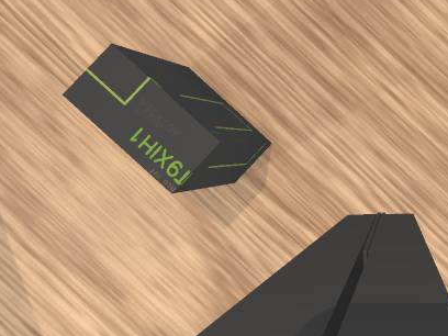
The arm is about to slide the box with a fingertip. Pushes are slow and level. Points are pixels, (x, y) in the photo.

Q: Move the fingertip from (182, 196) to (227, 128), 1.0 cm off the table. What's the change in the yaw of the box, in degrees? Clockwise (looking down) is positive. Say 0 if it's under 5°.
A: -38
